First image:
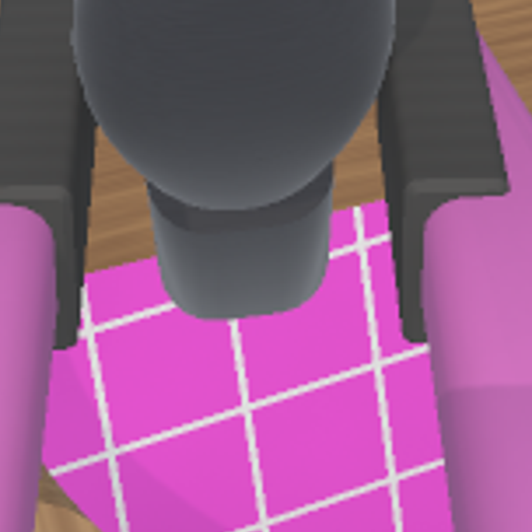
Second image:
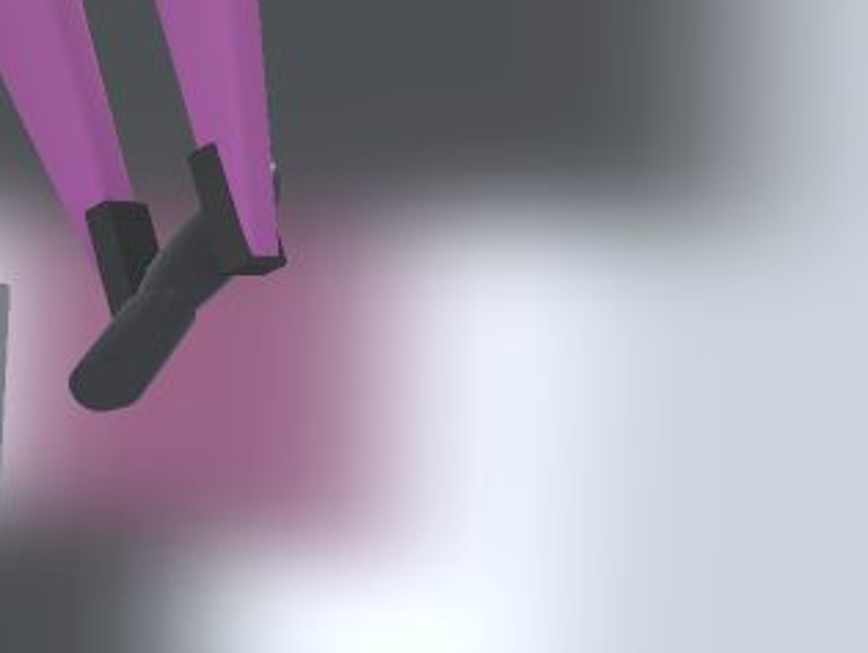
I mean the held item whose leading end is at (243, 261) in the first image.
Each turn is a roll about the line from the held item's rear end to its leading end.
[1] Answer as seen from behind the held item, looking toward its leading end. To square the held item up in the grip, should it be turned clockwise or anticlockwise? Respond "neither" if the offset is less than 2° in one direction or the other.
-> clockwise
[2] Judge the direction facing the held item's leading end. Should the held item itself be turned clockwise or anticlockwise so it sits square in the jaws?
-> anticlockwise
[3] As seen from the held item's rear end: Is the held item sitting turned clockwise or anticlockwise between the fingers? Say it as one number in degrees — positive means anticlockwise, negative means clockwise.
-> 6
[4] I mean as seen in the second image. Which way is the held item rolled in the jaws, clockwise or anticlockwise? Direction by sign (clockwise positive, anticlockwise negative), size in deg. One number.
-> 6
